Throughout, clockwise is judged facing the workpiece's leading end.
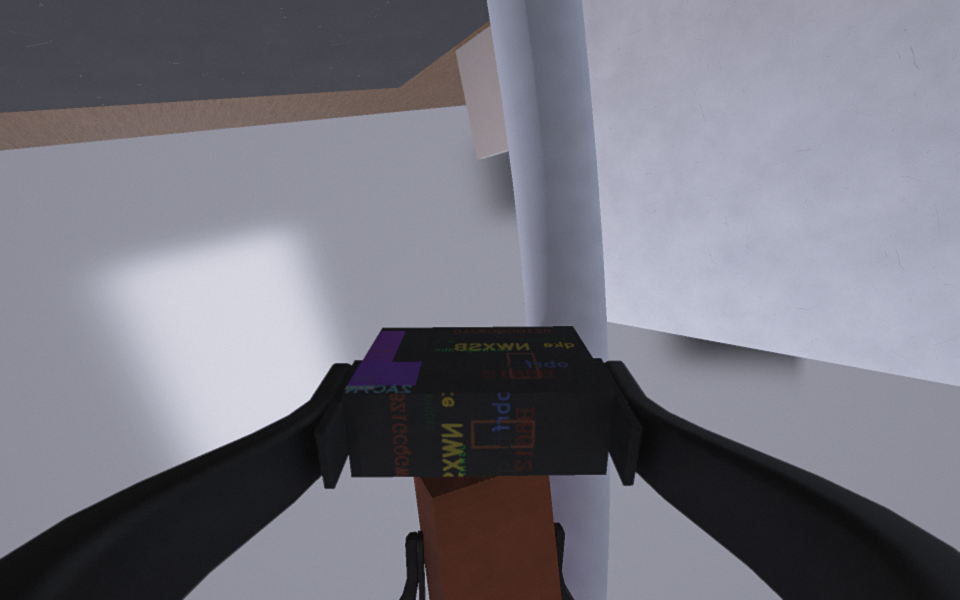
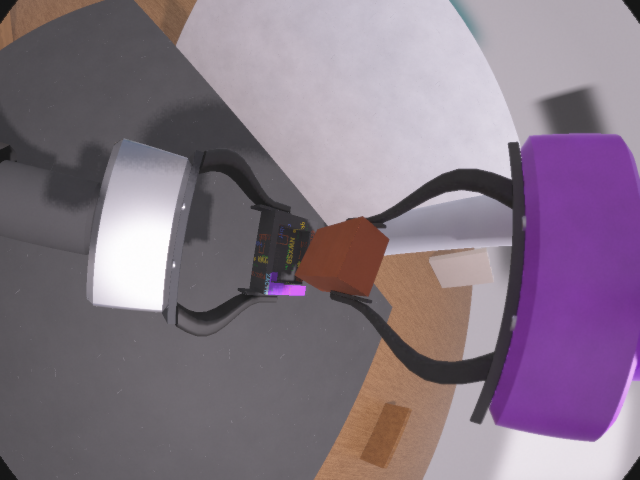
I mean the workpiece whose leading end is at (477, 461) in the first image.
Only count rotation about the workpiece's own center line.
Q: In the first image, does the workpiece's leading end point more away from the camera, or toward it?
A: toward
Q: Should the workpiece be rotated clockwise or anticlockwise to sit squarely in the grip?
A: clockwise
